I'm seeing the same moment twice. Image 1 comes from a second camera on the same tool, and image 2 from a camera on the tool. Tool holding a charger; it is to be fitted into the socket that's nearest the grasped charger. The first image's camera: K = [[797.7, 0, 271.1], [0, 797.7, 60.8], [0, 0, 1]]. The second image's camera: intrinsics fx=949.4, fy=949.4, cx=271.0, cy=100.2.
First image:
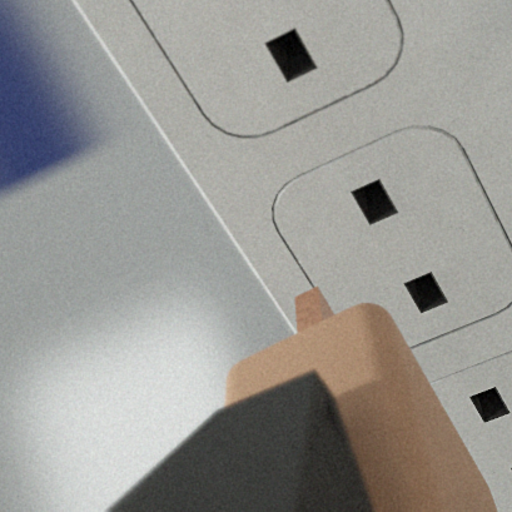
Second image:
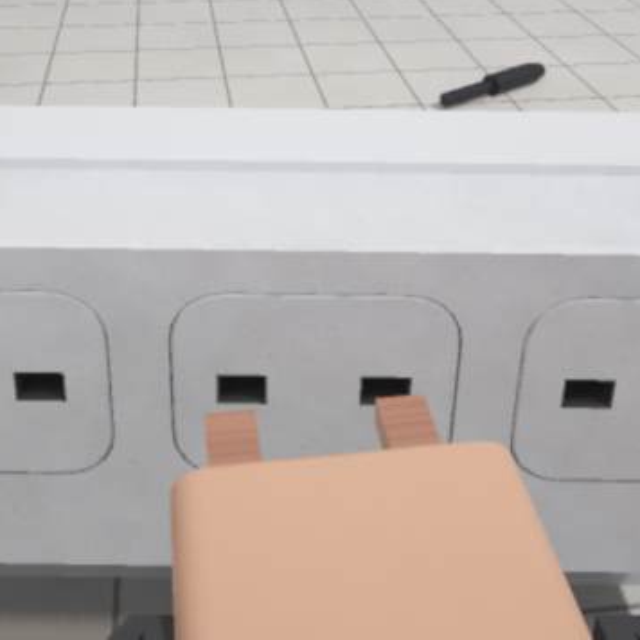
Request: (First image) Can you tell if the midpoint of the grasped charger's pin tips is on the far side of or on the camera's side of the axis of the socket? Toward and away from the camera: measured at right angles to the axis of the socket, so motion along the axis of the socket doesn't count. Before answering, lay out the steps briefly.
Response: The first image: tip at [348, 360], socket at [401, 248]
The second image: tip at [314, 412], socket at [313, 390]
Let g be the gap along the axis, d the offset away from the first image's camera, and s the offset to the right in the first image
s ≈ -12.0 mm
In the first image it looks 14.9 mm out along the axis: 0.61 g + 0.79 d + 0.05 s = 14.9
In the second image it looks 2.7 mm out along the axis: 0.64 g - 0.27 d + 0.72 s = 2.7
Solving: g = 19.6 mm, d = 4.5 mm
=> Far side
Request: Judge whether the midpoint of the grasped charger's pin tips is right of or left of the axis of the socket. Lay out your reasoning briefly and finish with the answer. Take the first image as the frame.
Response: Tip at [348, 360], socket at [401, 248]
Gap along the axis ≈ 19.6 mm
Pushed straight in, it lands at [338, 279]
Its miss has a component of 67.4 px left
Scale that way ≈ 5.63 px/mm
Offset = 67.4 / 5.63 = 12.0 mm
=> Left
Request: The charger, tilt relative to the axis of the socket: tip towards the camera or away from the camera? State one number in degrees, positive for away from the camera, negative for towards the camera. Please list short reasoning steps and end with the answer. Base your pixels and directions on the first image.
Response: If it were straight, the charger would be seen about 44° from end-on
It's seen about 35° from end-on
Its back end leans 44 - 35 = 9° towards the camera, so its tip points away from the camera
=> 9
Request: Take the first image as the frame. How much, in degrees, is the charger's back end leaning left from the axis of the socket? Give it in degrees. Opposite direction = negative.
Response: -2
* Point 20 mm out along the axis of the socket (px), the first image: [420, 329]
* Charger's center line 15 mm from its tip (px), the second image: [336, 510]
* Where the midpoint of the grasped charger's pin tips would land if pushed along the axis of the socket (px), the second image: [310, 321]
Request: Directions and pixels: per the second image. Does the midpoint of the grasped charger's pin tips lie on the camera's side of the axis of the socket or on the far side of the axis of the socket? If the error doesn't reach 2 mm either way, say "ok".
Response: Camera's side
